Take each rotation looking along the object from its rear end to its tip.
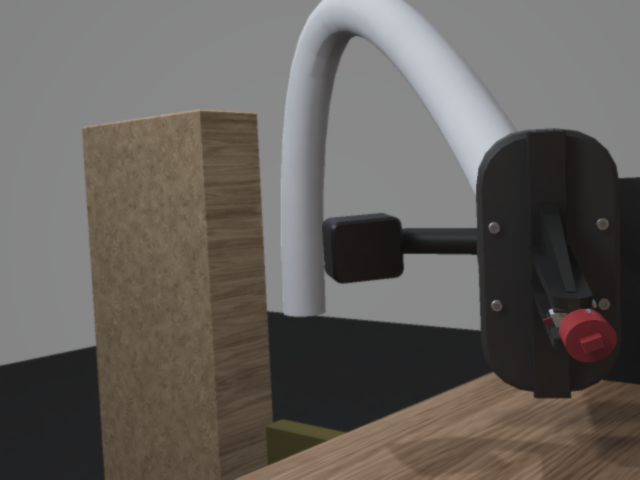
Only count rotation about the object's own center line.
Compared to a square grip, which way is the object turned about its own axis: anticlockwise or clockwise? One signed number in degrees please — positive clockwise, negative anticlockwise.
20
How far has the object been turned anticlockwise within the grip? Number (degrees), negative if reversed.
-20
